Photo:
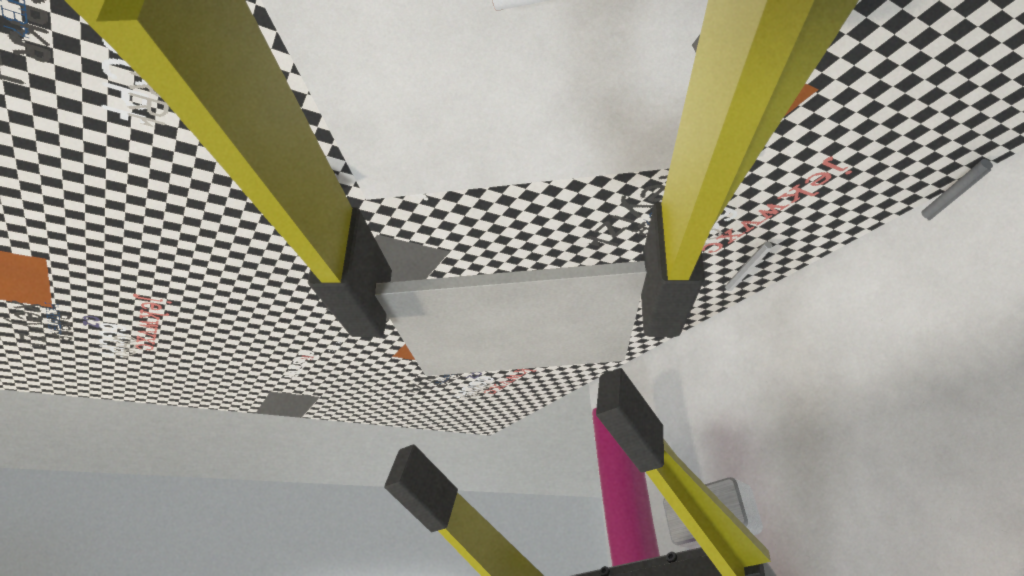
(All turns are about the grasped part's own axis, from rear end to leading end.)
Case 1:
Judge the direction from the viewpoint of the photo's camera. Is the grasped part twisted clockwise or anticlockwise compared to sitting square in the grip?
anticlockwise
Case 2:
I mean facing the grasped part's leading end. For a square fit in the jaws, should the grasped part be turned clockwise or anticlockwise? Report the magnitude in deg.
anticlockwise, 5 degrees
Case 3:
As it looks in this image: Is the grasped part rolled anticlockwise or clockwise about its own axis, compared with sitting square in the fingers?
anticlockwise
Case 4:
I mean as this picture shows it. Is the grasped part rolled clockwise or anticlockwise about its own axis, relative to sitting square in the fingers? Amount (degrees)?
anticlockwise, 5 degrees
